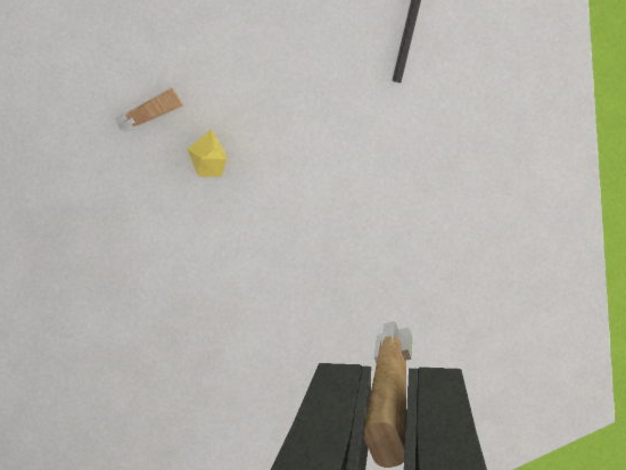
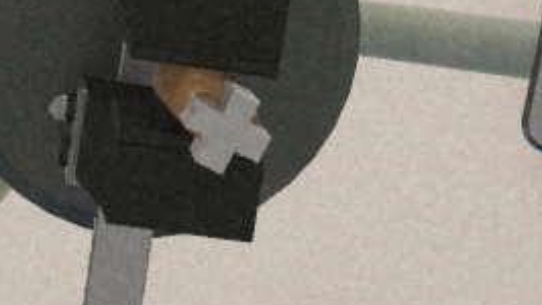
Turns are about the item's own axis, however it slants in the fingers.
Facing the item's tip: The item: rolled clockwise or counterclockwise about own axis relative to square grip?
clockwise
